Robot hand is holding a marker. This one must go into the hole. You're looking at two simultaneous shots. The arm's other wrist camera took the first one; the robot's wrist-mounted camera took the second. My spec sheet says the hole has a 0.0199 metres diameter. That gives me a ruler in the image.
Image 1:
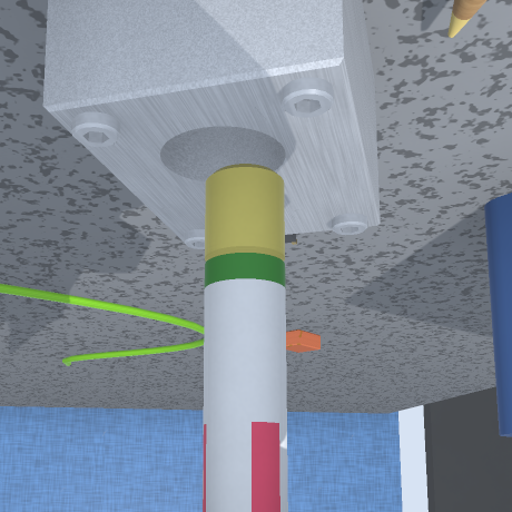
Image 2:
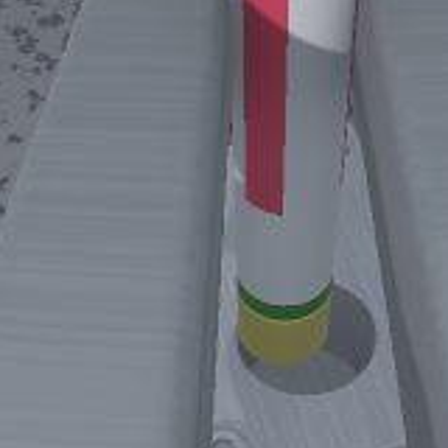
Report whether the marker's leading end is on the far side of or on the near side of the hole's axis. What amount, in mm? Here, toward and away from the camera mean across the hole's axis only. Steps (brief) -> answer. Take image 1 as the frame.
Image 1: leading end at (244, 178), hole at (222, 157)
Image 2: leading end at (282, 330), hole at (306, 335)
Let g be the gap along the axis, d the offset away from image 1's camera, and s the offset to the right in image 1
s ≈ 3.4 mm
In image 1 it looks 3.2 mm out along the axis: 0.9 g + 0.44 d - 0.01 s = 3.2
In image 2 it looks 0.5 mm out along the axis: 0.47 g + 0.88 d - 0.08 s = 0.5
Solving: g = 4.3 mm, d = -1.4 mm
So: near side, 1.4 mm

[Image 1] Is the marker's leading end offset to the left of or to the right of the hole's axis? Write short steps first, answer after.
Leading end at (244, 178), hole at (222, 157)
Gap along the axis ≈ 4.2 mm
Pushed straight in, it lands at (244, 153)
Its miss has a component of 21.6 px right
Scale that way ≈ 6.33 px/mm
Offset = 21.6 / 6.33 = 3.4 mm
So: right
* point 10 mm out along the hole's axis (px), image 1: (222, 216)
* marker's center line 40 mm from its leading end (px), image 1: (245, 435)
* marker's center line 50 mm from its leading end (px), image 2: (290, 108)
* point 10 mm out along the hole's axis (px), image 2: (308, 302)
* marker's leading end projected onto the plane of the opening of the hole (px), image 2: (282, 343)

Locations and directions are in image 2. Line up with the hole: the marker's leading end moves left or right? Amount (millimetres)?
right, 3.3 mm

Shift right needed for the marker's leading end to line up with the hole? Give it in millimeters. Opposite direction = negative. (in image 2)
3.3
